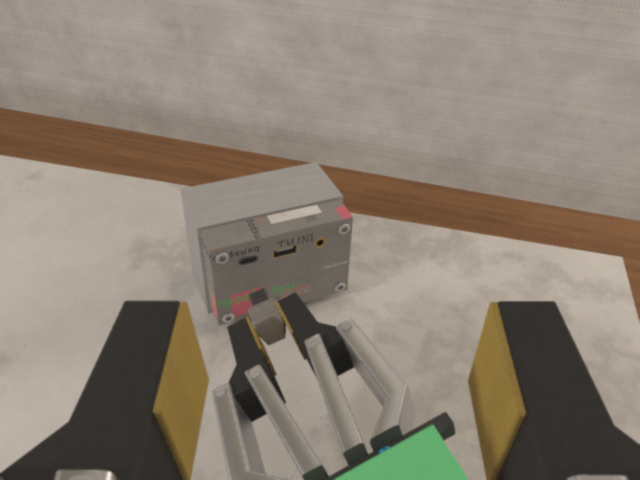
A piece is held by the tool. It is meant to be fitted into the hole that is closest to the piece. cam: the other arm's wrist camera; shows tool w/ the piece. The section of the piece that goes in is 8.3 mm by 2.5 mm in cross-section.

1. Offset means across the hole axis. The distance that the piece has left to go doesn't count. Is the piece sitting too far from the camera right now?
No
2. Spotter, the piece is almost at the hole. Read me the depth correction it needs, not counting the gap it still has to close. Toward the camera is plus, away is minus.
-3.4 mm
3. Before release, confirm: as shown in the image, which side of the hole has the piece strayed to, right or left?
Left
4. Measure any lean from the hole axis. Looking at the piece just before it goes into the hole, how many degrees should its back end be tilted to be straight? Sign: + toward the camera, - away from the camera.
+21°
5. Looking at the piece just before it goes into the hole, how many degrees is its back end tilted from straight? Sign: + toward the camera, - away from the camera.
-21°
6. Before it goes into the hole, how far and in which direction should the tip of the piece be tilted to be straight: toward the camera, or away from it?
21° away from the camera
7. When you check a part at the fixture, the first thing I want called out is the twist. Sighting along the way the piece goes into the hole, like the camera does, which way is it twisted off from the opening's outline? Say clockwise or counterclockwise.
counterclockwise
